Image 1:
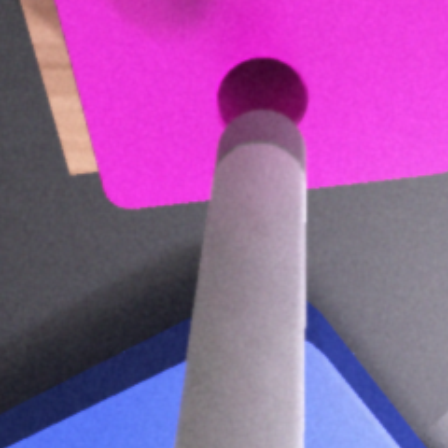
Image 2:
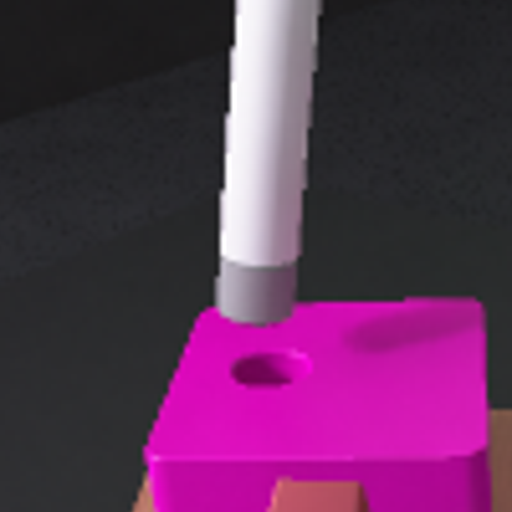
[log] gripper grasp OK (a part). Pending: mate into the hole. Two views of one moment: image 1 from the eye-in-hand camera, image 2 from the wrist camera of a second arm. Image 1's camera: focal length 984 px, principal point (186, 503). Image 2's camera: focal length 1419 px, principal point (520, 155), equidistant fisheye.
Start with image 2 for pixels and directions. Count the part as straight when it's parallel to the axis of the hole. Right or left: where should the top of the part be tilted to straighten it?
left
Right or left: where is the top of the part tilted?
right
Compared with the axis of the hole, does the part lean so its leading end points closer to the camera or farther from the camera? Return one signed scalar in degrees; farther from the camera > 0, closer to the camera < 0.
-1
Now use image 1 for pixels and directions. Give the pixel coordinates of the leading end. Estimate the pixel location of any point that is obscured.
(261, 151)
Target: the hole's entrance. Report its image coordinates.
(260, 101)
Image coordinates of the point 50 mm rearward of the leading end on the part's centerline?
(249, 306)
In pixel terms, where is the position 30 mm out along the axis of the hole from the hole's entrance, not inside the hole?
(264, 198)
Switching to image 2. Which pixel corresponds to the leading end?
(255, 313)
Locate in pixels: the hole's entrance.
(271, 367)
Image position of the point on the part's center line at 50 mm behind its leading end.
(271, 85)
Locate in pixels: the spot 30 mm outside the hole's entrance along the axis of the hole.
(258, 239)
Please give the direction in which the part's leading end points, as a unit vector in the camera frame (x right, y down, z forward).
[-0.12, 0.96, 0.26]
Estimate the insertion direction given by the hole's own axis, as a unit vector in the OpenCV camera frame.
[0.02, 0.95, 0.31]
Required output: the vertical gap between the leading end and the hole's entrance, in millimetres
13 mm
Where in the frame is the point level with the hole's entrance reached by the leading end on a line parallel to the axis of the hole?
(261, 367)
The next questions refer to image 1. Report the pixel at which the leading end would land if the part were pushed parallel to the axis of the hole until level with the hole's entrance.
(259, 111)
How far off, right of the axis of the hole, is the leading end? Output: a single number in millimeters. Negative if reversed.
0
